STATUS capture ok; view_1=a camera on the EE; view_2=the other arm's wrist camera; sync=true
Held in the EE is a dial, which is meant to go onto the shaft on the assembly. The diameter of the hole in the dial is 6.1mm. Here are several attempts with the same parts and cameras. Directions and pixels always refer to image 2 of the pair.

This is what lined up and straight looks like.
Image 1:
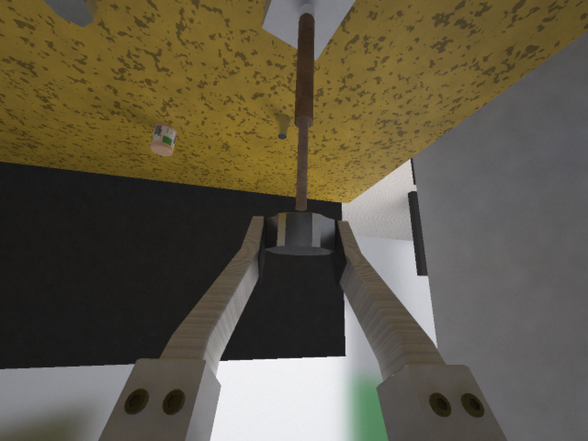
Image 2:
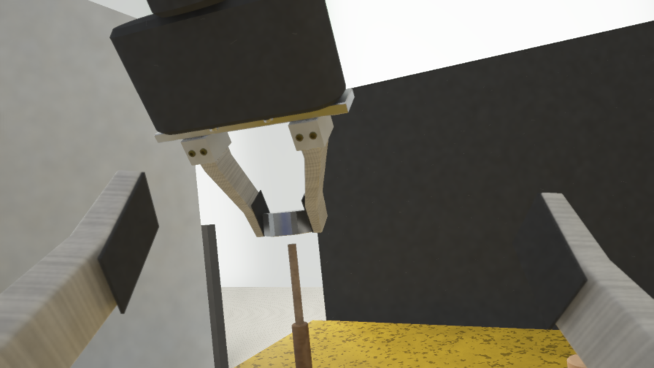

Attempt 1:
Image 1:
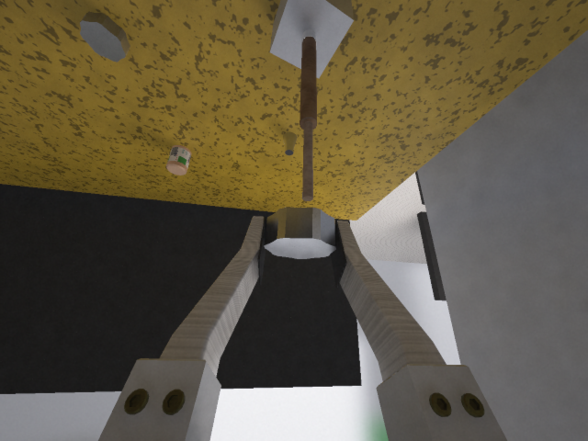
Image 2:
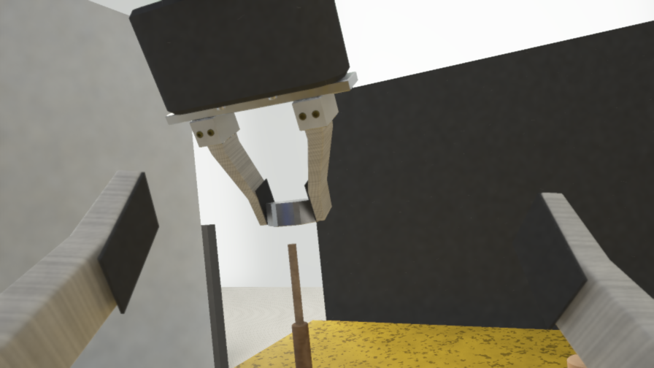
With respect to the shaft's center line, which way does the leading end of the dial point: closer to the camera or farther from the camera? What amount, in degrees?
Farther, 2.5°

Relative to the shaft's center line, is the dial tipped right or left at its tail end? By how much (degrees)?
Left, 0.4°

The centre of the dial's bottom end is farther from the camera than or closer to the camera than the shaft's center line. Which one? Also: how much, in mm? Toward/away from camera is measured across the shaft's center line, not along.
Closer, 2 mm

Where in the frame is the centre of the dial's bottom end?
[294, 223]
